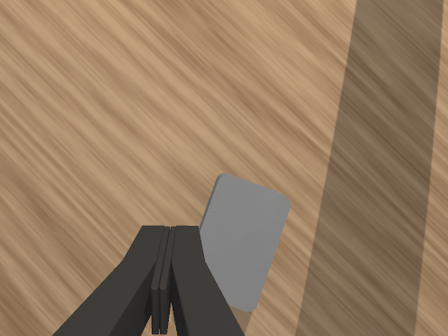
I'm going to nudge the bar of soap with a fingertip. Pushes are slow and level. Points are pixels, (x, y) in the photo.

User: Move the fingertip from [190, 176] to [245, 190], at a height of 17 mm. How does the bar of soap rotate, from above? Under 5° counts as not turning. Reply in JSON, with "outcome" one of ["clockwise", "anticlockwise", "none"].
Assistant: {"outcome": "clockwise"}
